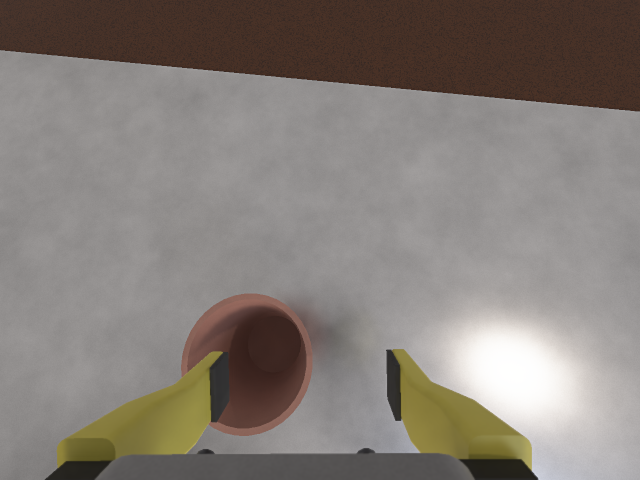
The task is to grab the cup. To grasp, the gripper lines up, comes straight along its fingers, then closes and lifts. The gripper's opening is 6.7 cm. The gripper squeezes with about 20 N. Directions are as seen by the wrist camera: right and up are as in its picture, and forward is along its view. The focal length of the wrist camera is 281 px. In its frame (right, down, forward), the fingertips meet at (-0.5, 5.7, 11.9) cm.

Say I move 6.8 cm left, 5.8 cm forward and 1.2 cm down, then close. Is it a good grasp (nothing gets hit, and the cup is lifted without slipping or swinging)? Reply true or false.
true

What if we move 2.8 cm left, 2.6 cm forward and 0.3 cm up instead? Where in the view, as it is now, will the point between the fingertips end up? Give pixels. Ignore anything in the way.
(256, 344)

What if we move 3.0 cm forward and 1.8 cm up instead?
(309, 313)

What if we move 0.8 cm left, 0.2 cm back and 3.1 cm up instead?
(287, 304)

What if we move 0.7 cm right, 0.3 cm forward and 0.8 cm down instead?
(323, 388)

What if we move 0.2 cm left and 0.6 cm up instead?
(302, 361)

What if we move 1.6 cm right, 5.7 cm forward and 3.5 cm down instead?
(336, 387)

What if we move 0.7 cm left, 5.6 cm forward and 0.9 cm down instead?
(299, 346)
